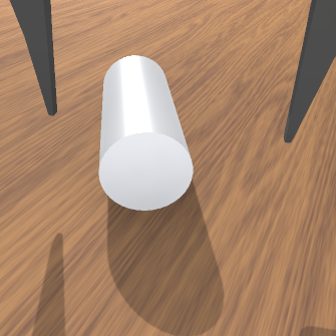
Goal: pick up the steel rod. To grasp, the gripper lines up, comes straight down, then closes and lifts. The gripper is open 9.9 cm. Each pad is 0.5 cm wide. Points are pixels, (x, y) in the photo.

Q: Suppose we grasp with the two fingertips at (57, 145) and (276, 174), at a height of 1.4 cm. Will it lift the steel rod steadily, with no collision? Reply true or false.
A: false
